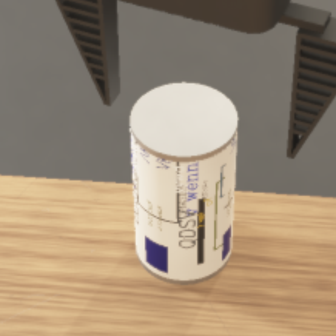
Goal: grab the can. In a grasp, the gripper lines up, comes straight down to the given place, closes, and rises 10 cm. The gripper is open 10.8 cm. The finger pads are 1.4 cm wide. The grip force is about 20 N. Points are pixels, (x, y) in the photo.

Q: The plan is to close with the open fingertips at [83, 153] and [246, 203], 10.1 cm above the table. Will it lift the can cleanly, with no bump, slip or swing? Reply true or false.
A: false
